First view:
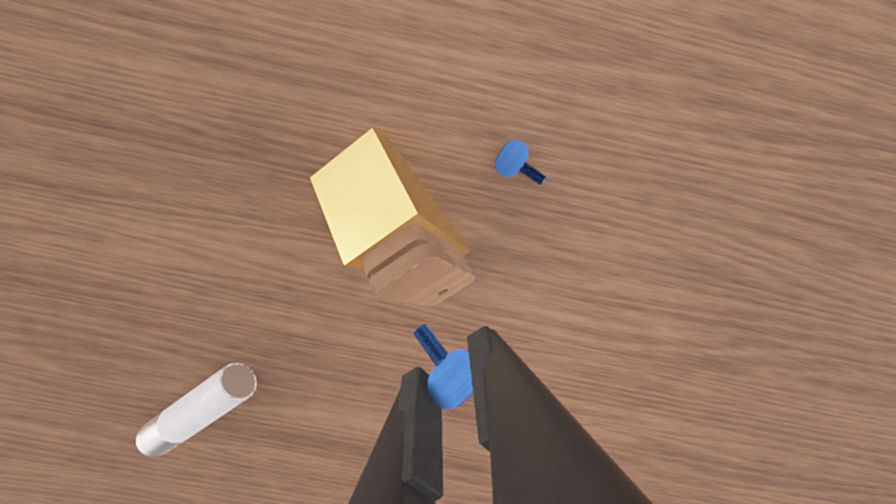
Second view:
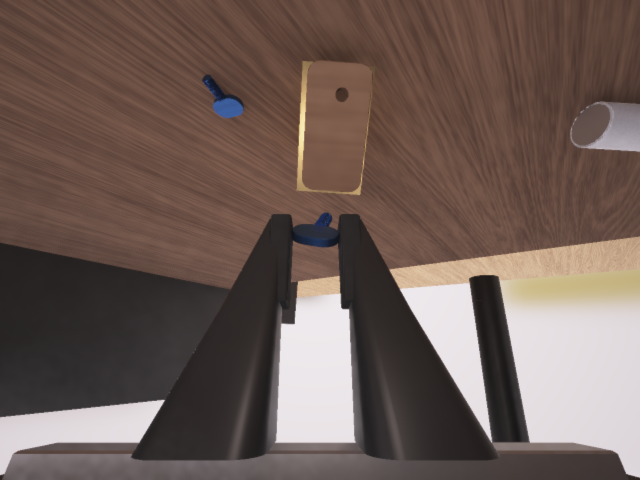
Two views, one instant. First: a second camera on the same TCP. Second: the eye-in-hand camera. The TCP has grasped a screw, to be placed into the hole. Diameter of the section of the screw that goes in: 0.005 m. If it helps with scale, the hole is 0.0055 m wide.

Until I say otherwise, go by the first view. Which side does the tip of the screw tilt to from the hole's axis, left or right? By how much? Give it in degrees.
Left, 11 deg

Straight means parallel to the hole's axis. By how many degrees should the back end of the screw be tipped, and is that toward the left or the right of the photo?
11°, toward the left.

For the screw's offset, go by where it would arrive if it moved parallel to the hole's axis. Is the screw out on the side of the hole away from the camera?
No

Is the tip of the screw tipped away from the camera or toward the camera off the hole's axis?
Away

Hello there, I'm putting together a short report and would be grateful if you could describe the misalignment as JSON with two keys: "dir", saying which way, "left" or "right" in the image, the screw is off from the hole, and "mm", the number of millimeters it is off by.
{"dir": "left", "mm": 12.8}

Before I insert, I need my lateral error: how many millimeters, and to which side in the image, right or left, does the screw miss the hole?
12.8 mm, left
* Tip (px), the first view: x=420, y=329
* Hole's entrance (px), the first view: x=442, y=292
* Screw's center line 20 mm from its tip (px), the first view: x=461, y=386
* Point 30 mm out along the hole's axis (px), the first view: x=474, y=354
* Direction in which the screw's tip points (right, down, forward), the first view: [-0.58, -0.62, 0.52]
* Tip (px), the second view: x=326, y=218
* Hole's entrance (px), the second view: x=341, y=94
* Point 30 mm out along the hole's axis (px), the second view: x=350, y=76
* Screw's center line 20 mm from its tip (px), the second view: x=313, y=237
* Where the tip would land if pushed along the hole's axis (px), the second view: x=324, y=207
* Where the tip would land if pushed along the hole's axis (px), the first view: x=393, y=269
